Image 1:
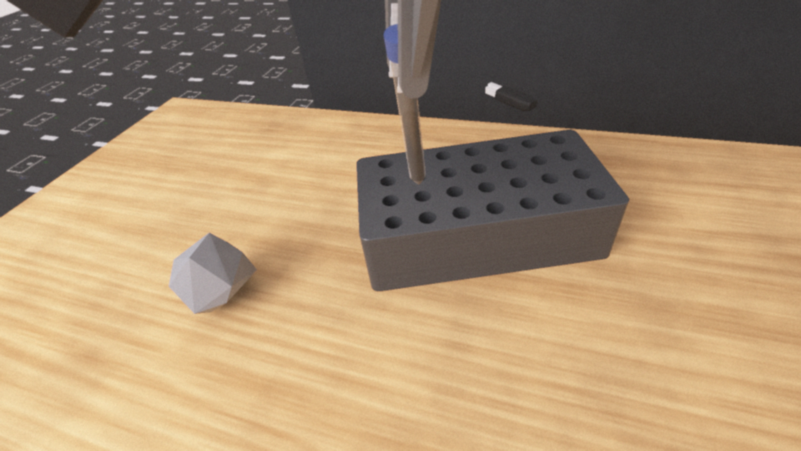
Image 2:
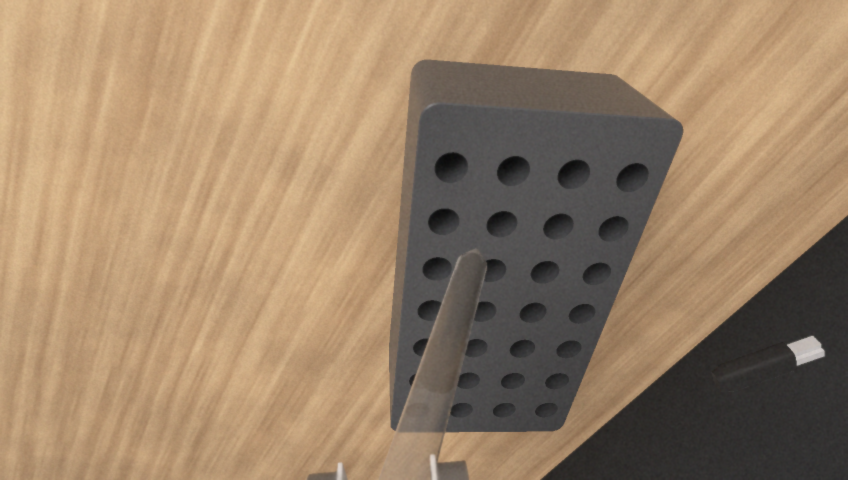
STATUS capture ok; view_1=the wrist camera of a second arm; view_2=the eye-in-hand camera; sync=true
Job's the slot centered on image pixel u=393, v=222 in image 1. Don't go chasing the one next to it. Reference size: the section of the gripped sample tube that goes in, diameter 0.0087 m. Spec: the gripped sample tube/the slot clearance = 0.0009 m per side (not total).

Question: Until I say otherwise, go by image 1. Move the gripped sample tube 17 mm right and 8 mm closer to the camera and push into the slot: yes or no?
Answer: No. That move goes the wrong way. Tilt the gripped sample tube's back end 2° right and 19° farther from the camera, pivoting on its tip. Move the gripped sample tube 17 mm left and 8 mm closer to the camera. Then slide it straight in.
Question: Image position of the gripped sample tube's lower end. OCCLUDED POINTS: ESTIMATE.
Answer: (418, 182)
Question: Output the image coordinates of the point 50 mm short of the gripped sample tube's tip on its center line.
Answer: (410, 122)
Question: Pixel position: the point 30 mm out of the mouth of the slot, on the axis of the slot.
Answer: (387, 180)
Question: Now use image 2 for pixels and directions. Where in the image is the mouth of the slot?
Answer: (451, 167)
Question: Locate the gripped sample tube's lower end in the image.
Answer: (475, 251)
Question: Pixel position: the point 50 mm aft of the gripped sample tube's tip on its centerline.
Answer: (439, 369)
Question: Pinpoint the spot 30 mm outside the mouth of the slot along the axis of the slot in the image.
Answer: (465, 219)
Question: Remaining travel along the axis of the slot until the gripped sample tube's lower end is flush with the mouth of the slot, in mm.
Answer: 20 mm
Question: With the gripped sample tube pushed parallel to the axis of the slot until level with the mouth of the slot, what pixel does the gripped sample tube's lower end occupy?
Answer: (466, 215)
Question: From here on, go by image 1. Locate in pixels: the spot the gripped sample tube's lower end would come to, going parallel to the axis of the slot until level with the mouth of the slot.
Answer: (421, 210)
